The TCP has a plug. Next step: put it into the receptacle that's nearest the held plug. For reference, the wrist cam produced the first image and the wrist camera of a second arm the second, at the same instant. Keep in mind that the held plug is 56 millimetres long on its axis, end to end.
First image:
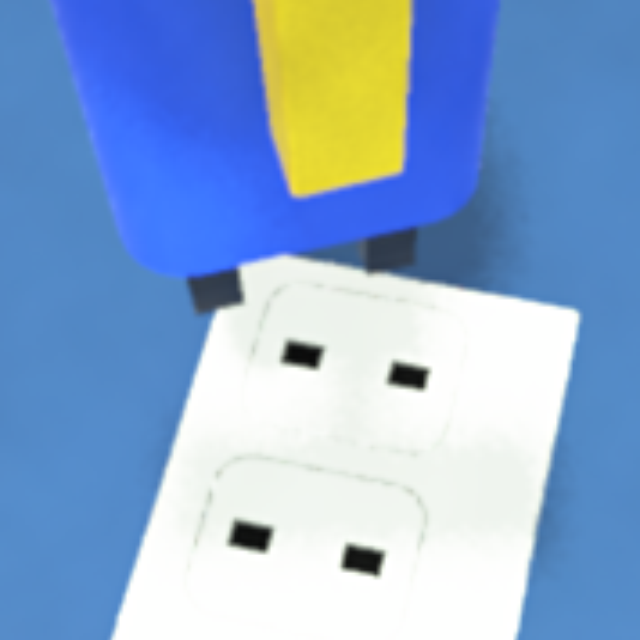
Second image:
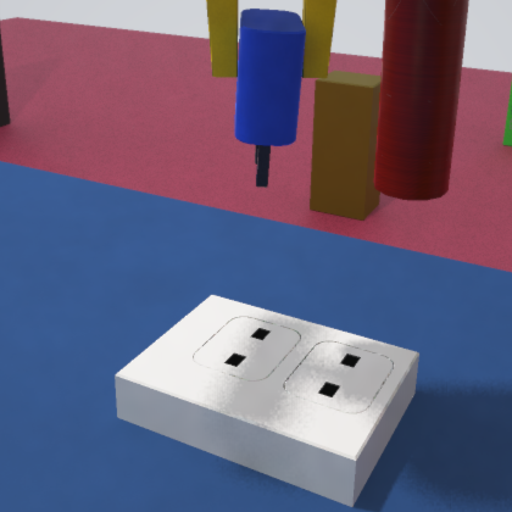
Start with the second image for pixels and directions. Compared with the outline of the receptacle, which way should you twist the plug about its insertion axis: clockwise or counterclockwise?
Twist it clockwise.
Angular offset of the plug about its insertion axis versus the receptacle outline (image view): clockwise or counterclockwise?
counterclockwise
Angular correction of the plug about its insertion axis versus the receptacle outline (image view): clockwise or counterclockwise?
clockwise
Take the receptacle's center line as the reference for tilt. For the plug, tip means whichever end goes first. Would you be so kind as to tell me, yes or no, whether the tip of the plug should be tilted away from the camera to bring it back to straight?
No
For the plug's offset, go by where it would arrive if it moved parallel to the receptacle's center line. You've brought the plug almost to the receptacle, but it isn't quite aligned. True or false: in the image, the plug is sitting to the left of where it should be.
False
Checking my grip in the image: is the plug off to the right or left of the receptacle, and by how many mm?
Right, 3.8 mm
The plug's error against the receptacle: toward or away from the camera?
Toward
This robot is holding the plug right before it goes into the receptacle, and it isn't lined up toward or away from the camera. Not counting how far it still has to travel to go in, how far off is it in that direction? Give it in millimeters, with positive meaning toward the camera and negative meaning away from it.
+5.8 mm
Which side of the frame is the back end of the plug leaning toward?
Right
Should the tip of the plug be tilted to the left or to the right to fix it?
The tip should be tilted to the right.
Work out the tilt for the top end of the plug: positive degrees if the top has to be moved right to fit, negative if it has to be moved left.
-2.9°
